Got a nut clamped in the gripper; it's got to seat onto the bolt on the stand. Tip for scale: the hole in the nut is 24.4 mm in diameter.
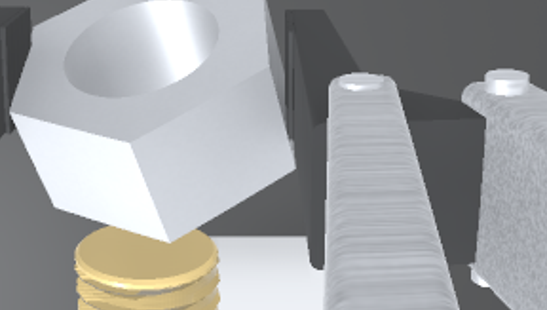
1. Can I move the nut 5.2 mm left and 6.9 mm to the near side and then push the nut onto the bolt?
Not yet. Tilt the nut's tail end 14 degrees right and 21 degrees to the far side, pivoting on its leading end. Then make that move, and push it straight on.
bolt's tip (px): (146,248)
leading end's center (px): (174,144)
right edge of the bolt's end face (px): (213,246)
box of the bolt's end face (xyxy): [78, 220, 213, 279]
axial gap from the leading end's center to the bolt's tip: 15.5 mm
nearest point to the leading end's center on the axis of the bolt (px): (142,159)
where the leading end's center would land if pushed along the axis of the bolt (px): (177,229)
